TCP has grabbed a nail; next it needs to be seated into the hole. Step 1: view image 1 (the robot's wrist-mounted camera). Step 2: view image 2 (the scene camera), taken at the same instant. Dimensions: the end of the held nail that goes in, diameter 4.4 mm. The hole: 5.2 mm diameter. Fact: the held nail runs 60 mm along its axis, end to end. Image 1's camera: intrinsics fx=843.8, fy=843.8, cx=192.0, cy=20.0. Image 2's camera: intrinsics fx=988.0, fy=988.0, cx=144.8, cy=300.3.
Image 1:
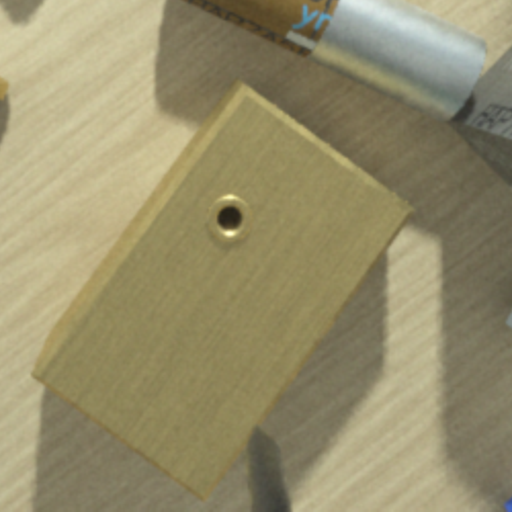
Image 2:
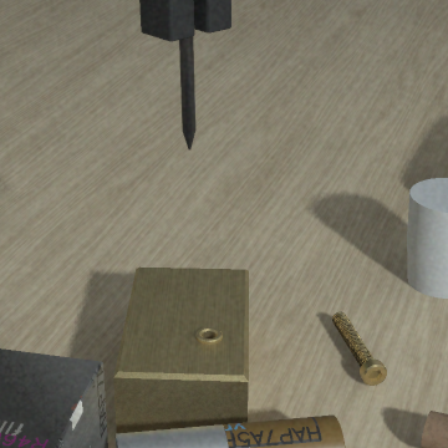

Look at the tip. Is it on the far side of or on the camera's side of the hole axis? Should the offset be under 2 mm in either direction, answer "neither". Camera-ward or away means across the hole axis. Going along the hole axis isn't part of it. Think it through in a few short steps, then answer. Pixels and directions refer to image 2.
Image 2: tip at (189, 149), hole at (209, 333)
Image 1: tip at (256, 426), hole at (229, 219)
Let g be the gap along the axis, d the offset away from image 2's camera, and s the offset to the right in image 2
s ≈ -6.5 mm
In image 2 it looks 59.3 mm out along the axis: 0.84 g + 0.54 d + 0.01 s = 59.3
In image 1 it looks -3.2 mm across the axis (right is positive): -0.74 d - 0.67 s = -3.2
Solving: g = 64.1 mm, d = 10.2 mm
Final answer: Far side
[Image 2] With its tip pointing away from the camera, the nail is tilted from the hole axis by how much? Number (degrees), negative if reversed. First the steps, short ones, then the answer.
Tip at (189, 149)
30 mm back along its center line: (186, 57)
If it were straight, that would be at (189, 58)
The difference has a component of 1.0 px away from the camera
At about 0.98 px/mm, that's 1.0 / 0.98 = 1.0 mm
Its rear end leans asin(1.0 / 30) = 2° that way, so its tip points towards the camera
Final answer: -2
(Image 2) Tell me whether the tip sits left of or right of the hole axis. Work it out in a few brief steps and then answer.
Tip at (189, 149), hole at (209, 333)
Gap along the axis ≈ 64.1 mm
Pushed straight in, it lands at (190, 318)
Its miss has a component of 18.5 px left
Scale that way ≈ 2.85 px/mm
Offset = 18.5 / 2.85 = 6.5 mm
Final answer: Left
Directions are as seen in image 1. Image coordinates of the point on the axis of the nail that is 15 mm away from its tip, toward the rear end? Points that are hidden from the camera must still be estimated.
(269, 495)
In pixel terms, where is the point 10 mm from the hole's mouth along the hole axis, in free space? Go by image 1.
(232, 231)
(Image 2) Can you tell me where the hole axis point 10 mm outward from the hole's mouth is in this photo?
(209, 309)
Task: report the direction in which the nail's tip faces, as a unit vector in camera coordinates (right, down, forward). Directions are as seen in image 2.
[0.05, 0.87, 0.48]
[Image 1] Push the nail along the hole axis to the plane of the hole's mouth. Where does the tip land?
(228, 278)
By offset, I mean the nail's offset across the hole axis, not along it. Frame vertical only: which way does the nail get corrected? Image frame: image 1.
Toward the top
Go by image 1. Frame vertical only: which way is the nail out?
Toward the bottom
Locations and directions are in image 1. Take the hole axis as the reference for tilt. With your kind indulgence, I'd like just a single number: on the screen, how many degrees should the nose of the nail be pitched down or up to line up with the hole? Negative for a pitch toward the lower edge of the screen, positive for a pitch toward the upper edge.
-2°
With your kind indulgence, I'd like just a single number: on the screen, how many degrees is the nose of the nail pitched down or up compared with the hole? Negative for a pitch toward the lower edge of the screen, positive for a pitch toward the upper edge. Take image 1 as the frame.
+2°
